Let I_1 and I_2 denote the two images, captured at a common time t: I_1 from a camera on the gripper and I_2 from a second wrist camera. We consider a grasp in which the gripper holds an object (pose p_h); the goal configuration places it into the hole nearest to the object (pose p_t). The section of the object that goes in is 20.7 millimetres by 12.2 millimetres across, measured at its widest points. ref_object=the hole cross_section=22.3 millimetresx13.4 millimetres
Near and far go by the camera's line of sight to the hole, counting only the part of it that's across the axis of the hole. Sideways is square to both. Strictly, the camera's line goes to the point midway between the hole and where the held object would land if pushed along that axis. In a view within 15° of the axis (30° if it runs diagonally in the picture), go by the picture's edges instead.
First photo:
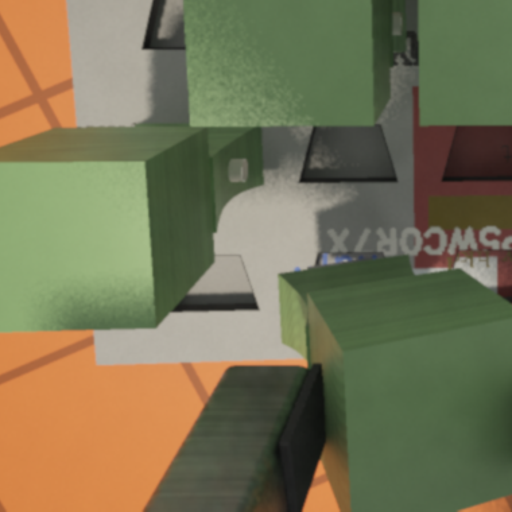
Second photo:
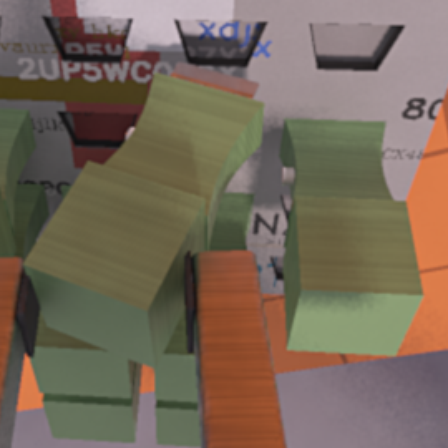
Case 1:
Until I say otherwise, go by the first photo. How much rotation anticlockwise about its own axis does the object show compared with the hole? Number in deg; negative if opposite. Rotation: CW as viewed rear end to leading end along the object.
1
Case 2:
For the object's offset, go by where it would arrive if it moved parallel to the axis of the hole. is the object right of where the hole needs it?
no
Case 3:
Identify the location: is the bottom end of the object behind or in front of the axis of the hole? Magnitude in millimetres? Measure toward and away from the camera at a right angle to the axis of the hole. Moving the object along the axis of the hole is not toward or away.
in front, 3.2 mm
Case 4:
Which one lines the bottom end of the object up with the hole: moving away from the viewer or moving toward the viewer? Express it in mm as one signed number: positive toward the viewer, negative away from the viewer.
-3.2
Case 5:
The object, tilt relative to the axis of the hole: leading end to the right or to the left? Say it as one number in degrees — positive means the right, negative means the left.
-17
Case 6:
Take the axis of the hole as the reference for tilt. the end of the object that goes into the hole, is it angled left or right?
left
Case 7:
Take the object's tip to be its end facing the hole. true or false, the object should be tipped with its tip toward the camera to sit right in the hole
true
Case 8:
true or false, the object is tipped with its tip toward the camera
false
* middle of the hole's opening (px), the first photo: [351, 280]
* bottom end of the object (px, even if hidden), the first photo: [340, 288]
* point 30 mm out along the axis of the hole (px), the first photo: [329, 338]
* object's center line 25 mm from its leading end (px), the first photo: [367, 324]
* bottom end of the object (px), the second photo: [219, 89]
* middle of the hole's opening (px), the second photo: [219, 44]
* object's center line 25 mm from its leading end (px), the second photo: [178, 163]
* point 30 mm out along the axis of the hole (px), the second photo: [216, 125]
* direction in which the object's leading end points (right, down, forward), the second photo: [0.42, -0.78, 0.47]
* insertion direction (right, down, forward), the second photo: [0.08, -0.79, 0.61]
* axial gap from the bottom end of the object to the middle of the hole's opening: 13.3 mm
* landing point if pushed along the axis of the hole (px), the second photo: [219, 56]
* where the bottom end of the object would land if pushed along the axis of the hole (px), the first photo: [349, 266]
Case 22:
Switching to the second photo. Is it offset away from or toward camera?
Away
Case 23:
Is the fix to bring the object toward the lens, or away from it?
Toward the lens, 3.6 mm.
